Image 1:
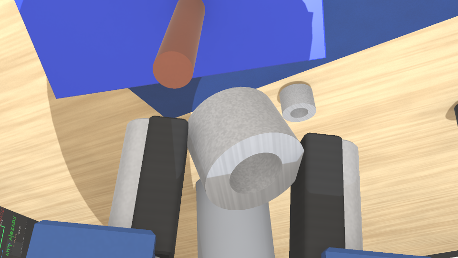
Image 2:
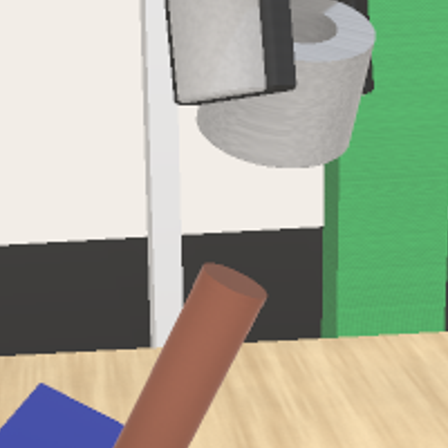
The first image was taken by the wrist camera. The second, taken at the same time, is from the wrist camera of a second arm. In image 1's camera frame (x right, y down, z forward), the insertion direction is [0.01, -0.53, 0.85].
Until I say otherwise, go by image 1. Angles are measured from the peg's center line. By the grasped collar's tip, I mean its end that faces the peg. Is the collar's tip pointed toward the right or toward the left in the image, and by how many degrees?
Toward the left, 21.6°
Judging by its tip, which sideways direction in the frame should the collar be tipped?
Right
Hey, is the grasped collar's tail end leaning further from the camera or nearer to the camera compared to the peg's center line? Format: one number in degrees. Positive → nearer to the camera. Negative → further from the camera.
-6.4
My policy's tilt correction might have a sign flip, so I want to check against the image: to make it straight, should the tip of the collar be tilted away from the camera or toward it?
The tip should be tilted away from the camera.
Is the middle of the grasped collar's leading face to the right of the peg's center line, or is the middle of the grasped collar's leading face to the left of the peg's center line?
Right
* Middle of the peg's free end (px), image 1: [173, 70]
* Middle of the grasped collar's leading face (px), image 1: [230, 125]
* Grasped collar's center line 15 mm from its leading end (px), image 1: [253, 169]
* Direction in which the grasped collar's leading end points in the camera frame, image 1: [-0.33, -0.63, 0.70]
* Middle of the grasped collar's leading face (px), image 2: [272, 129]
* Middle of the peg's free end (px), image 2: [235, 280]
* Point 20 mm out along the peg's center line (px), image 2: [291, 170]
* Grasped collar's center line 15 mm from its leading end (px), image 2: [292, 33]
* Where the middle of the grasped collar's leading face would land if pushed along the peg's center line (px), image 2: [192, 290]
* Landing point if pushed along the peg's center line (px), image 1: [231, 77]
